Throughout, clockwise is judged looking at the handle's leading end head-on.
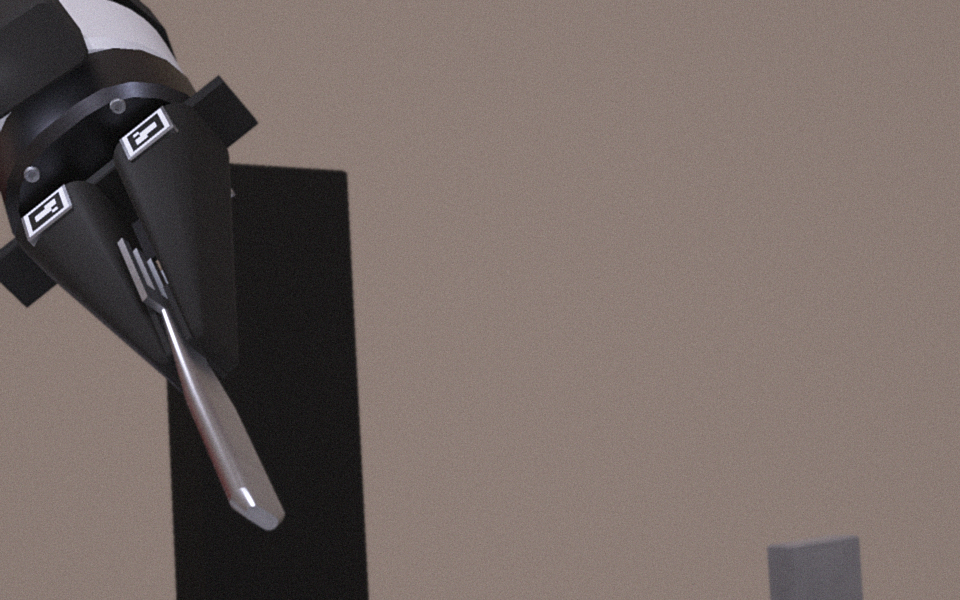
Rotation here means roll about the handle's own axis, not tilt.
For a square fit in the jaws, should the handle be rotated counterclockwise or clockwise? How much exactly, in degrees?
clockwise, 10°
